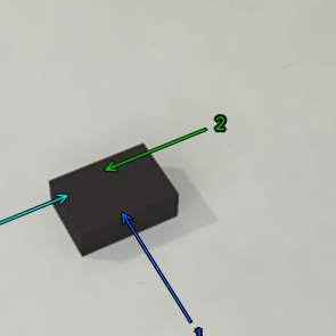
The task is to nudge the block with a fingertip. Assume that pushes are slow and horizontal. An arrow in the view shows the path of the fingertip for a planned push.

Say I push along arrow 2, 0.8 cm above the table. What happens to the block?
It slides, and turns counterclockwise by about 45° (seen from above).
